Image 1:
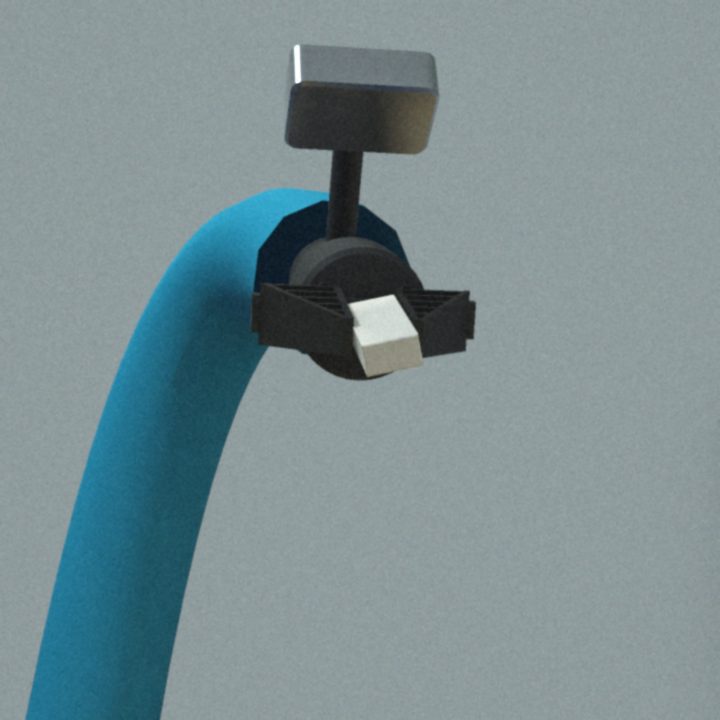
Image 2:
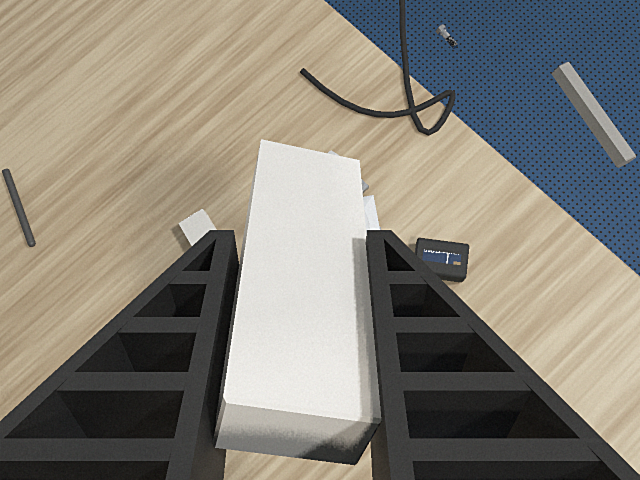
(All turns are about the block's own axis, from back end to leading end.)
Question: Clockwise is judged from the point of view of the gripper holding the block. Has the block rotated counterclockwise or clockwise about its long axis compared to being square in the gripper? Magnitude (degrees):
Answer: 14° clockwise
